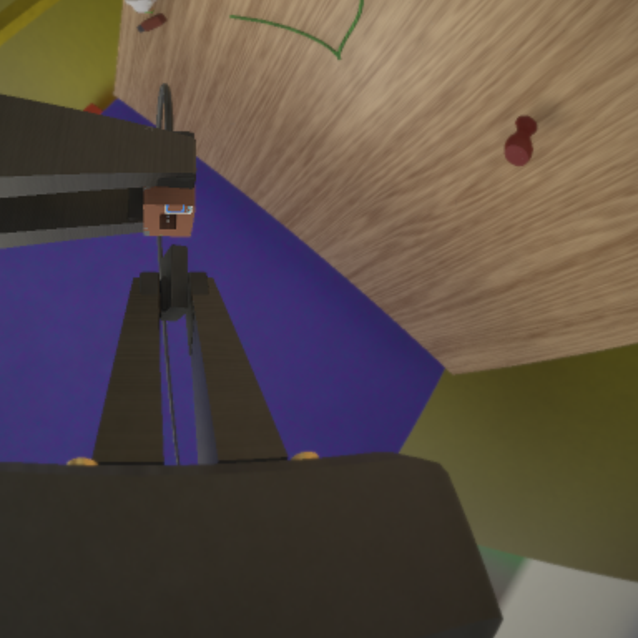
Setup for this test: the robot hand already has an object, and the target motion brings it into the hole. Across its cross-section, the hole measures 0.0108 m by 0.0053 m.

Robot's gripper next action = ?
Swing the object's tail end 2° farther from the camera, pivoting on its tip. Turn it 16° counterclockwise, as seen from its tail end. Move the object 1.8 mm left and 3.1 mm farther from the camera. Then push it straight in.
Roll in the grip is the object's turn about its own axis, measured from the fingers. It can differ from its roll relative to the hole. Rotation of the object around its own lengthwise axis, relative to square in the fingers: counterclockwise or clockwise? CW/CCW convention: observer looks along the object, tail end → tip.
clockwise
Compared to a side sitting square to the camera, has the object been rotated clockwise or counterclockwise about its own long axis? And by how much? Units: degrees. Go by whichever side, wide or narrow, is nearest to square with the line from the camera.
clockwise, 18°
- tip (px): (174, 252)
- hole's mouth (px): (168, 221)
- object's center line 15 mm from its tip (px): (173, 300)
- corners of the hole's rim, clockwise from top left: (160, 213), (177, 213), (176, 229), (159, 229)
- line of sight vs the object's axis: 64°
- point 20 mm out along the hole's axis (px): (167, 282)
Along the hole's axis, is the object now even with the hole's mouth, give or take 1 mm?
no
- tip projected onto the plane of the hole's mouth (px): (174, 216)
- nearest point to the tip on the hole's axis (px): (167, 256)
